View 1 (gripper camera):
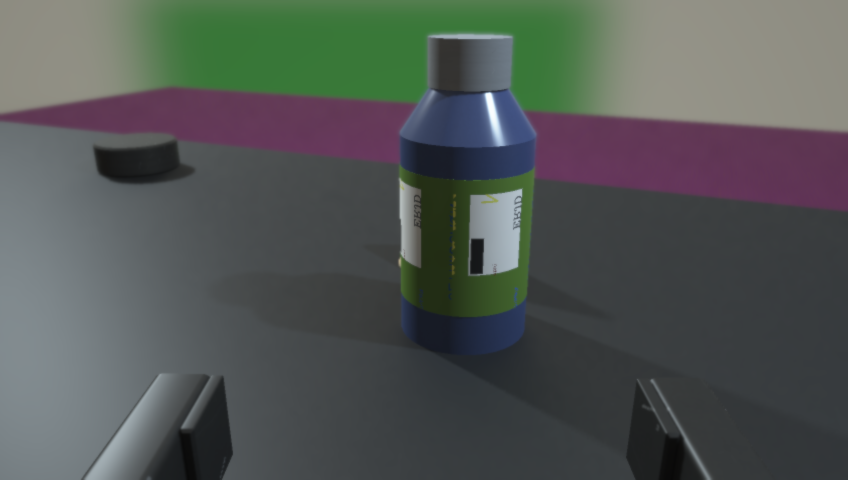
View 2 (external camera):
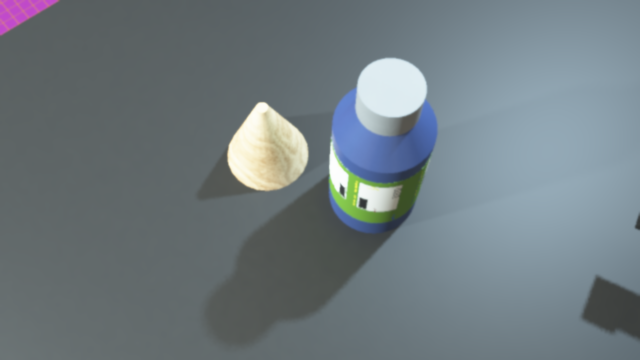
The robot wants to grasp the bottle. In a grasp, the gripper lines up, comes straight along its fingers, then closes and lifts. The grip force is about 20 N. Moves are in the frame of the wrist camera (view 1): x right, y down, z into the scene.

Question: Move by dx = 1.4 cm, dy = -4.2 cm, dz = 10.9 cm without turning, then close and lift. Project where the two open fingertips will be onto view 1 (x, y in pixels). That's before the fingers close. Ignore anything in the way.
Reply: (362, 211) and (570, 213)

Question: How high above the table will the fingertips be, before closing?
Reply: 4.7 cm

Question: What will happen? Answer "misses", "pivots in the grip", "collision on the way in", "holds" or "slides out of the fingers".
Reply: holds
